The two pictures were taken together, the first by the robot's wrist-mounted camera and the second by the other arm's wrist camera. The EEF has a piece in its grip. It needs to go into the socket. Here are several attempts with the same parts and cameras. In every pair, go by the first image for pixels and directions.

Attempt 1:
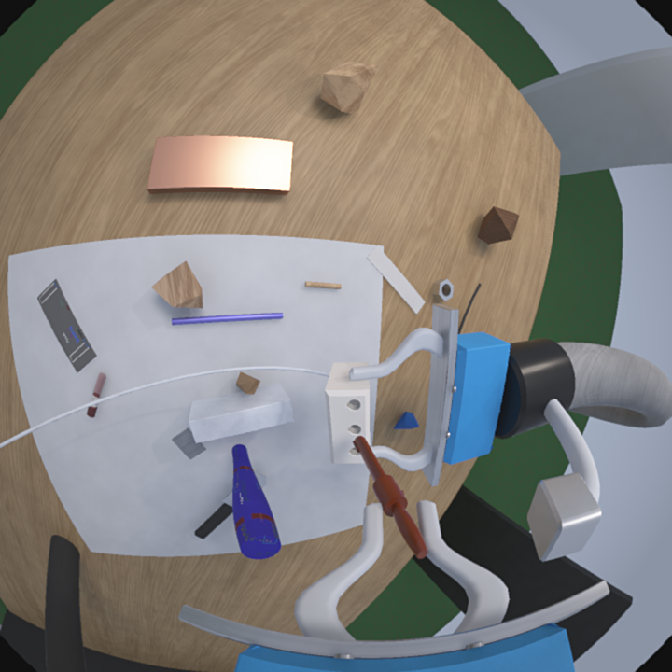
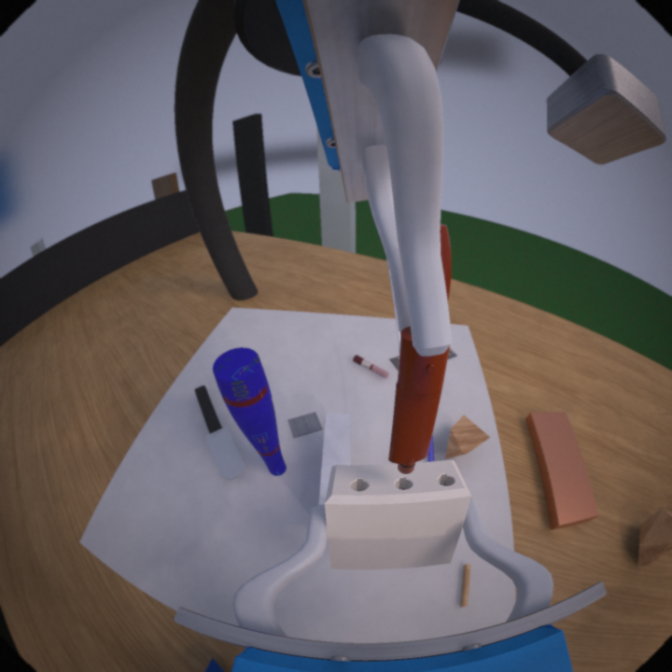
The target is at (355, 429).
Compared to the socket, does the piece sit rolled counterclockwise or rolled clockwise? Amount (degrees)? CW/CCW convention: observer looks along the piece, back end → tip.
counterclockwise, 7°
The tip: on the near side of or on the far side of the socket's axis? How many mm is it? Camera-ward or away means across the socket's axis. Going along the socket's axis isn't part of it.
0 mm
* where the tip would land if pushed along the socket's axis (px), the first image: (359, 430)

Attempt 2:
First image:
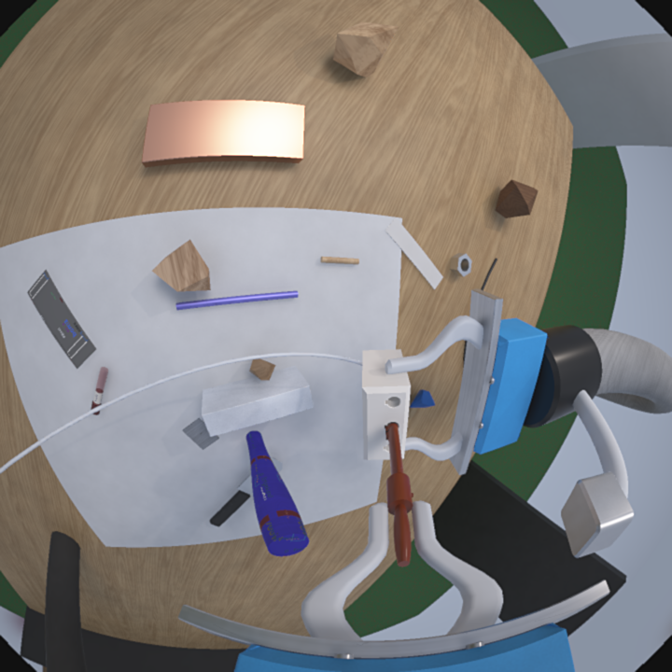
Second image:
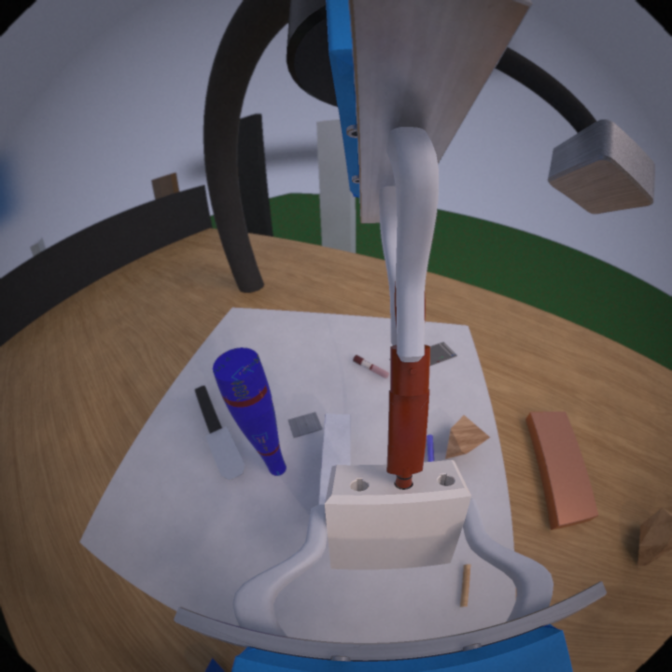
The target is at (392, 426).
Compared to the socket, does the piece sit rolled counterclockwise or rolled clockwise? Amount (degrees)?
0°
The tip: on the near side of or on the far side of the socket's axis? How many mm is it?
0 mm
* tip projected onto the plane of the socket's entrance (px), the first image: (392, 426)

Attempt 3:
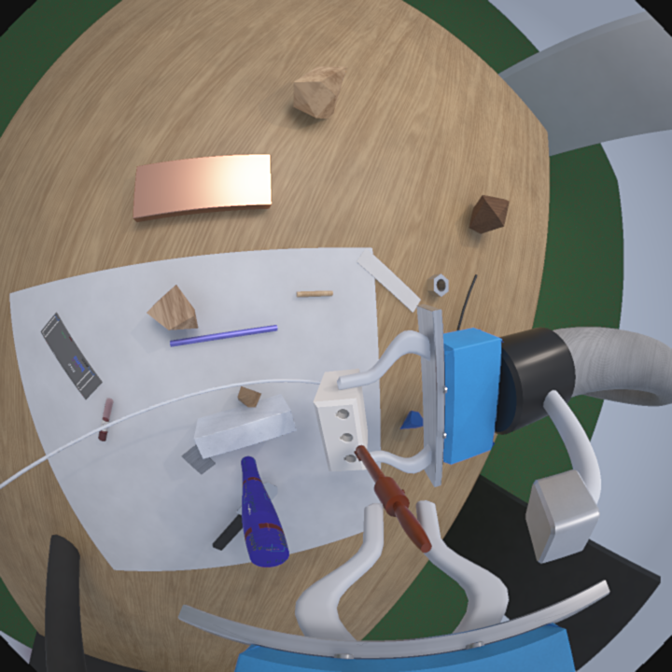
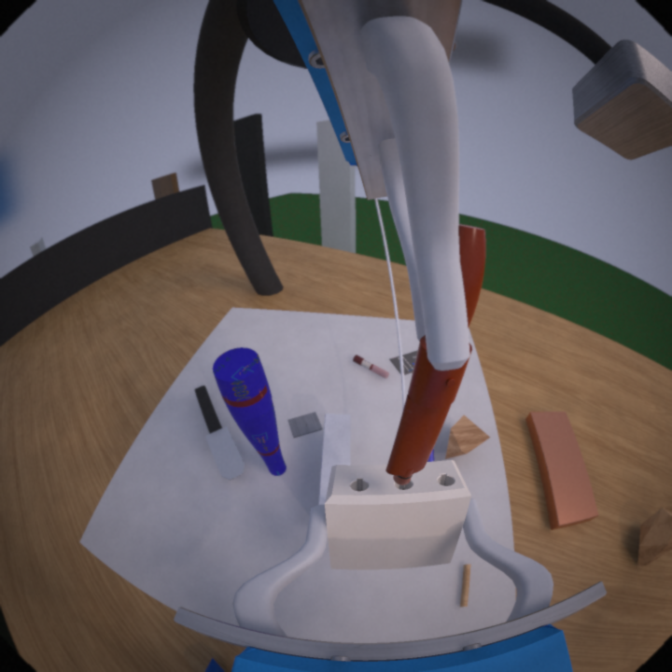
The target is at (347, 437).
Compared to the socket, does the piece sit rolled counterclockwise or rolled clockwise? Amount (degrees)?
counterclockwise, 13°
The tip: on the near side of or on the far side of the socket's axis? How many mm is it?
far side, 1 mm
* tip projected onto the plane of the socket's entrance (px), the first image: (361, 439)

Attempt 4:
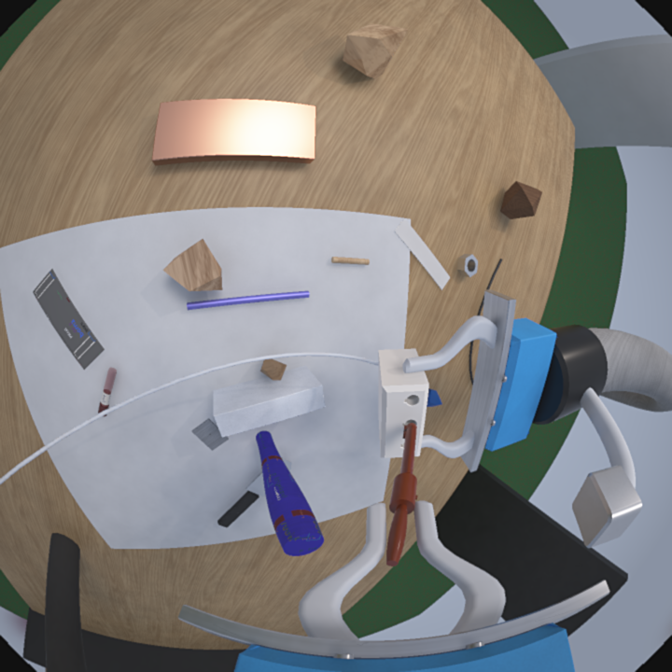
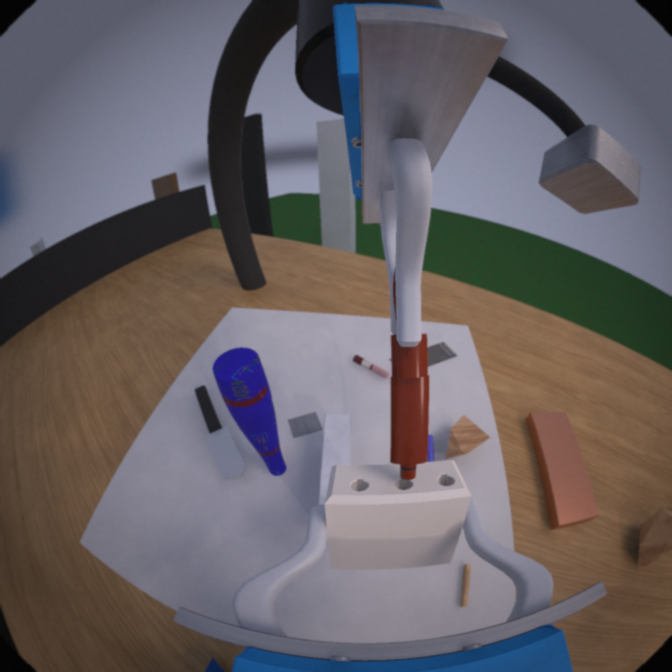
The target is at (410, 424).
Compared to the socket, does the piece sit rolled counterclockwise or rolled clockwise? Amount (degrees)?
clockwise, 6°
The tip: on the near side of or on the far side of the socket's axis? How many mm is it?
near side, 1 mm
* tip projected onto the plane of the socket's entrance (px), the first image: (410, 422)

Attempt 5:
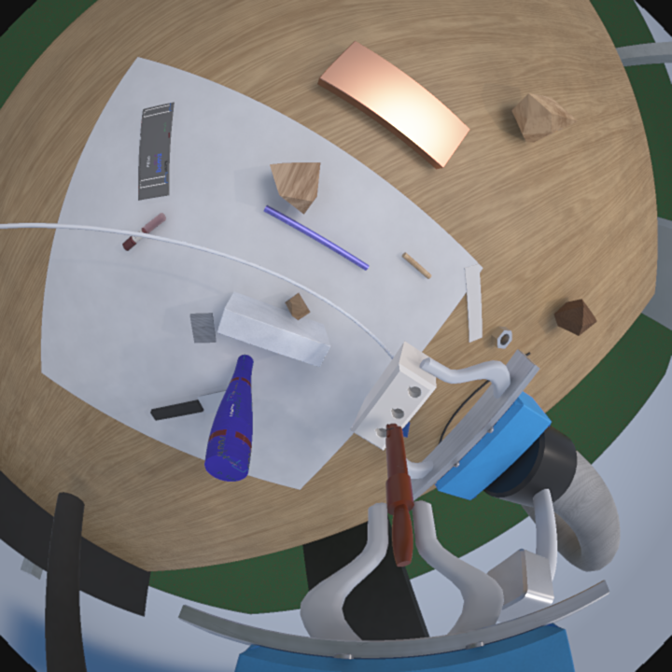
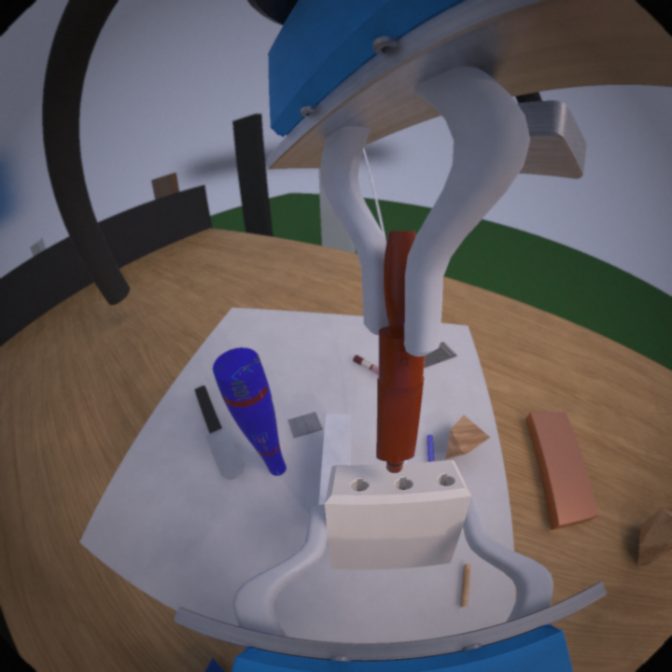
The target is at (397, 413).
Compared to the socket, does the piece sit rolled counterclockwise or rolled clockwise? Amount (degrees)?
counterclockwise, 1°
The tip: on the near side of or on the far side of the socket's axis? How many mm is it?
far side, 4 mm
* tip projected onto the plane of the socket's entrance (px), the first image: (394, 419)
